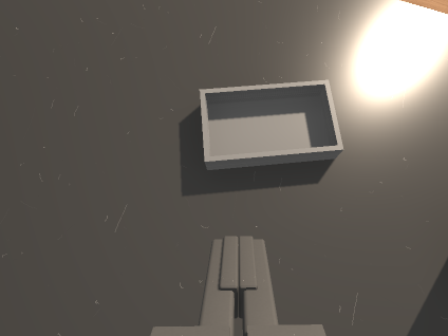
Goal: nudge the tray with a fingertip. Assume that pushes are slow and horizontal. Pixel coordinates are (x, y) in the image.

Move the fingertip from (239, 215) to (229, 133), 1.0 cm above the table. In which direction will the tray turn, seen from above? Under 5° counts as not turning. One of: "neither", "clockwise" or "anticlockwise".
clockwise
